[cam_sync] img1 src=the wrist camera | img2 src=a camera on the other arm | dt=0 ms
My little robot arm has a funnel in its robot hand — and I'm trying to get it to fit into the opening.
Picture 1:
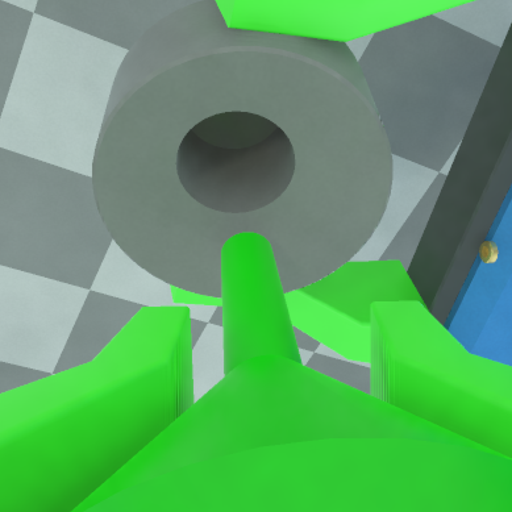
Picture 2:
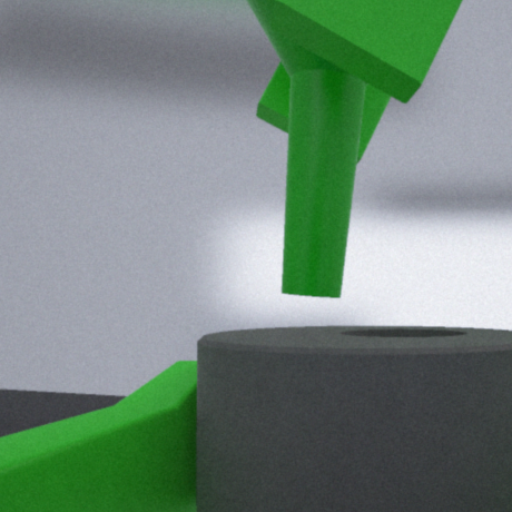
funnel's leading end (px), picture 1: x=246, y=253
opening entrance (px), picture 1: x=236, y=164
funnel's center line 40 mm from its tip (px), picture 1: x=272, y=431
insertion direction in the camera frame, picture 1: [-0.06, -0.56, 0.82]
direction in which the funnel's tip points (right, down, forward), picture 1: [-0.11, -0.50, 0.86]
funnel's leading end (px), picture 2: x=311, y=295
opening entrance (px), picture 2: x=403, y=332
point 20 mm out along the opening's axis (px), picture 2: x=403, y=205
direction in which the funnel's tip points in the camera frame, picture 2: [-0.08, 1.00, 0.01]
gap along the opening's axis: 6 mm
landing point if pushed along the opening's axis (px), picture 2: x=311, y=334
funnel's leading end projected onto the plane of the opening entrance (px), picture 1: x=245, y=233

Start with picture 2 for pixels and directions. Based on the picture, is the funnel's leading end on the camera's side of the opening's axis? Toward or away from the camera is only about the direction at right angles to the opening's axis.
yes

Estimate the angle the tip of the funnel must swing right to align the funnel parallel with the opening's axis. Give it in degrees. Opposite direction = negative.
+5

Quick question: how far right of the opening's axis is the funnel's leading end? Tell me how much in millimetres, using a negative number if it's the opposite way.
-14

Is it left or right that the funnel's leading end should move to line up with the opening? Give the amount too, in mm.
right, 14 mm

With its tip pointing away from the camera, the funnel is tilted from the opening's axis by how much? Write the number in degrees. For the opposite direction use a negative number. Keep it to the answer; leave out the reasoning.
+2
